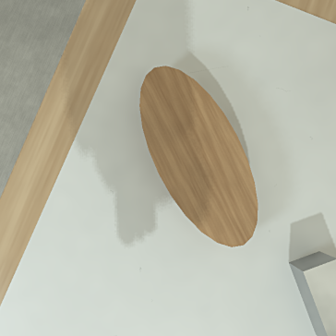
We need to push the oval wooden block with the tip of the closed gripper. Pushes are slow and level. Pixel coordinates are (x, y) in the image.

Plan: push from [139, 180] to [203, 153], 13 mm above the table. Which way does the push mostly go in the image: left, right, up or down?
right

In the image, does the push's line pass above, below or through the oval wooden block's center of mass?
Through it

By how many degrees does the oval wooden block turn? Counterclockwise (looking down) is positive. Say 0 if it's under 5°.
0
